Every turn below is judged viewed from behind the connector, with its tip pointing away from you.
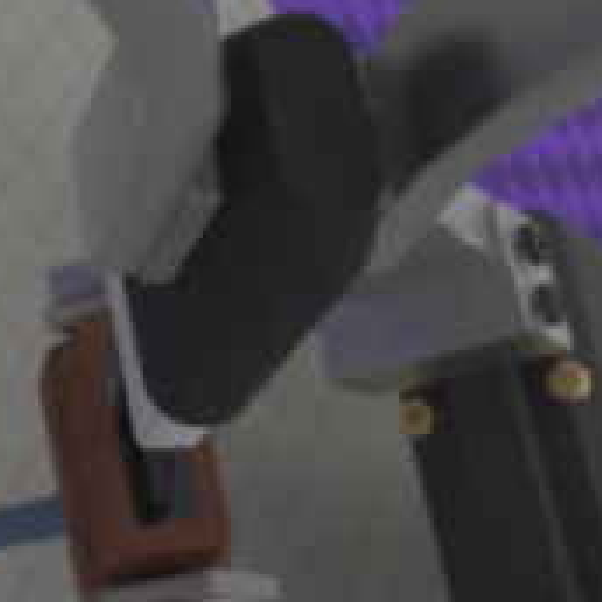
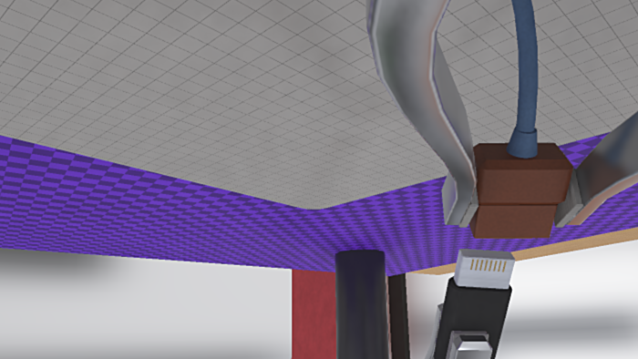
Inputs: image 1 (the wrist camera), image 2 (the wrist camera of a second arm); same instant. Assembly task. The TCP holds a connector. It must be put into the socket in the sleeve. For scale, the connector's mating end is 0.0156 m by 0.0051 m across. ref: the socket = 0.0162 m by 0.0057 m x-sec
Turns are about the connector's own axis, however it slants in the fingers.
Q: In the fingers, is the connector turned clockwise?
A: no
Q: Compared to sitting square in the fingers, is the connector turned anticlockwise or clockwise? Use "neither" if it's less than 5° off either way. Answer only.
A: neither
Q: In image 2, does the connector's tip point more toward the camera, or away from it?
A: toward
